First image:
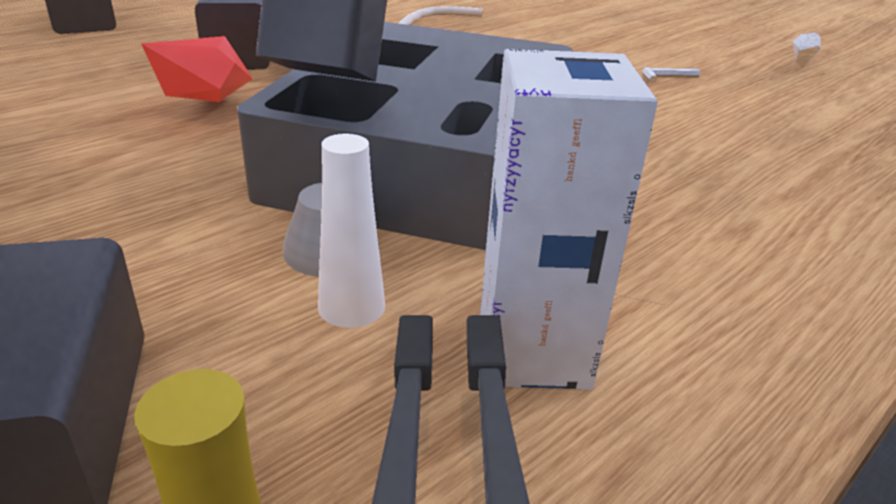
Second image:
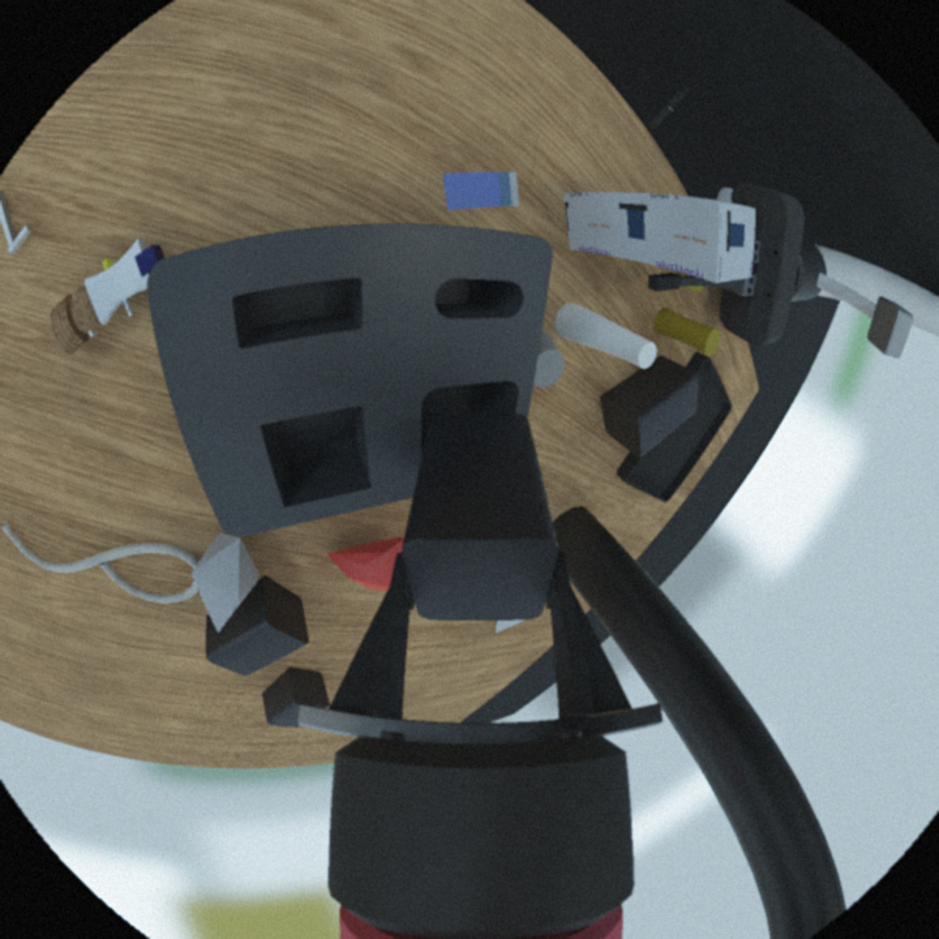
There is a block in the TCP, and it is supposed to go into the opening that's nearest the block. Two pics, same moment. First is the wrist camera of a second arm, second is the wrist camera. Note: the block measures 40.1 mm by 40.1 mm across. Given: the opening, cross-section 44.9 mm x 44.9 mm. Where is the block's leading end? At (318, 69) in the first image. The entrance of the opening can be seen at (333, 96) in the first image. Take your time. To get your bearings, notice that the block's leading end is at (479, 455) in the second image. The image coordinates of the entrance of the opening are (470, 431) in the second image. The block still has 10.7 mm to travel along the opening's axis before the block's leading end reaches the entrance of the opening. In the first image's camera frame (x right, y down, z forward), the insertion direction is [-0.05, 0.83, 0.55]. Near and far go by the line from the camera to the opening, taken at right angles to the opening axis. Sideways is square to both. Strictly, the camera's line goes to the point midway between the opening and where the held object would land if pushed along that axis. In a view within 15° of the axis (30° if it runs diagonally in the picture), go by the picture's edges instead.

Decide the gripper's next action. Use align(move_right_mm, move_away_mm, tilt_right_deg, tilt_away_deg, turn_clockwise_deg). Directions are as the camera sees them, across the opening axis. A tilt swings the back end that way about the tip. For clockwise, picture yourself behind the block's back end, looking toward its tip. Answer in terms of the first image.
align(5.4, -2.7, -11, -24, 5)
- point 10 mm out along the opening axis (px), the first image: (332, 72)
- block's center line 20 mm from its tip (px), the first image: (325, 18)
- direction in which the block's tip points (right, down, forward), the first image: [-0.16, 0.98, 0.14]
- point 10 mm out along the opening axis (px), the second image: (480, 442)
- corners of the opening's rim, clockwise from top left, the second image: (421, 390), (520, 379), (508, 463), (422, 482)
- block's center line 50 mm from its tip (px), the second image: (480, 544)
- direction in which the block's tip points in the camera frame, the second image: [0.00, -0.61, 0.79]
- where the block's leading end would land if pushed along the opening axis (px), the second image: (469, 443)
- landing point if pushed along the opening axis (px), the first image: (320, 94)

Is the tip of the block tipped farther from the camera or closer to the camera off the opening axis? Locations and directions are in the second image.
farther

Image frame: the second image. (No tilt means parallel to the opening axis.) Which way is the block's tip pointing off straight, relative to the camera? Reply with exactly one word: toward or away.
away
